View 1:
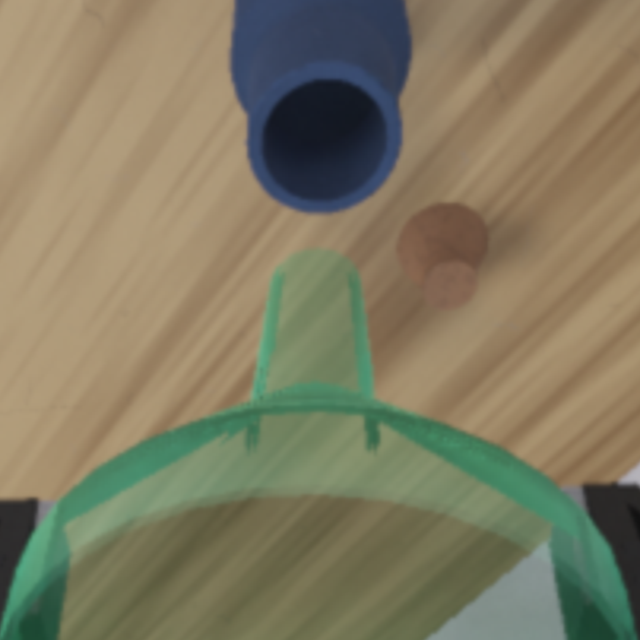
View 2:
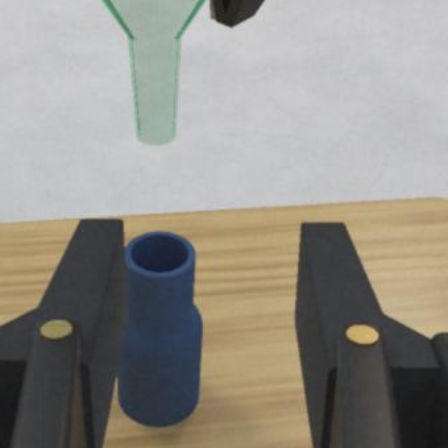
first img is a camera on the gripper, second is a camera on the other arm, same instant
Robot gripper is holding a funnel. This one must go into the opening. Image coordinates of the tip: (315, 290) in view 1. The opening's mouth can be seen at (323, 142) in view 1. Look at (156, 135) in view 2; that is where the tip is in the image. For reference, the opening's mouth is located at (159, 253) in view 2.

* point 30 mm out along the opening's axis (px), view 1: (328, 235)
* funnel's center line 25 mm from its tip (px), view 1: (312, 401)
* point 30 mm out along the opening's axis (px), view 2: (160, 178)
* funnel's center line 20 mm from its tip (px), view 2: (155, 74)
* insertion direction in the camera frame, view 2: [-0.04, 0.80, 0.60]
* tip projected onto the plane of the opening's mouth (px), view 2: (155, 250)
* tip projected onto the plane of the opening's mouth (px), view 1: (310, 141)

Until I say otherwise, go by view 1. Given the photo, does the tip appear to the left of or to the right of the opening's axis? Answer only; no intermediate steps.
left

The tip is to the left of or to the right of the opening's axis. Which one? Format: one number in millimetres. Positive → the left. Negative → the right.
2.0

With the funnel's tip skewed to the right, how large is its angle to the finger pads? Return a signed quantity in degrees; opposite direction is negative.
1.4
